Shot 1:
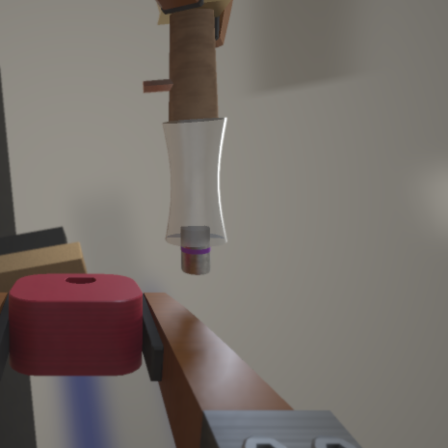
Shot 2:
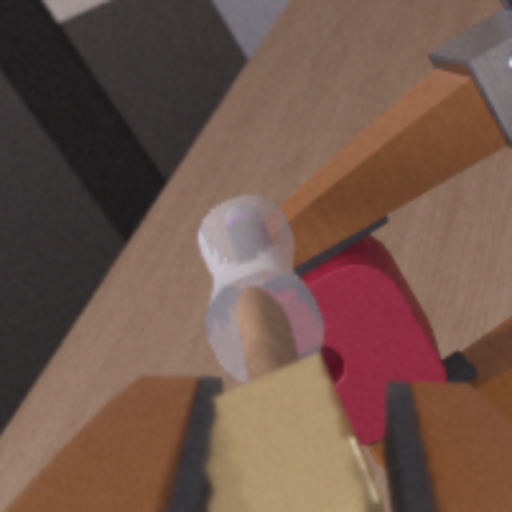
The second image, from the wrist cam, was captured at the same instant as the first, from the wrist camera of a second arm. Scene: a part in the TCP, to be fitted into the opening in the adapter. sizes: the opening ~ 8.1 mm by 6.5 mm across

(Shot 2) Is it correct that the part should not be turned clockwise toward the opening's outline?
Yes

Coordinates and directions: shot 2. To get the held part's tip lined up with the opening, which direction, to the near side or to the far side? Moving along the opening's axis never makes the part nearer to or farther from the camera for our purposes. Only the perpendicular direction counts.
far side

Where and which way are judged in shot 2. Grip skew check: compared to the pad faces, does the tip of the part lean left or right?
left

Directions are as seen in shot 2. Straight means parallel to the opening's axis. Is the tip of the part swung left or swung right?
It's swung left.

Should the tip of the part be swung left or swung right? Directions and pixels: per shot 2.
It should be swung right.
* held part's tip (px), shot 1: (195, 270)
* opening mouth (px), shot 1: (80, 279)
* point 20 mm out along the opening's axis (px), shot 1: (80, 202)
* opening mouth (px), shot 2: (321, 368)
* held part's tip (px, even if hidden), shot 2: (243, 224)
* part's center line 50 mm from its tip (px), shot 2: (276, 378)
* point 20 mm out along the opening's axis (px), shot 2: (324, 434)
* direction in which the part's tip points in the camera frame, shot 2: [-0.11, -0.22, 0.97]
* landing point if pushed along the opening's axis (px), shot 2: (244, 218)
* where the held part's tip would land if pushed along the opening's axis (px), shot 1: (195, 281)

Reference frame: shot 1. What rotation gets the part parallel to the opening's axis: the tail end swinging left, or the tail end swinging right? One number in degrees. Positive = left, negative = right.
-2

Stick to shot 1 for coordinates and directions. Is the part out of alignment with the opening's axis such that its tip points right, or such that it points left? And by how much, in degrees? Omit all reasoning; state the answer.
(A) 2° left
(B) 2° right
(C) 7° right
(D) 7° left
B
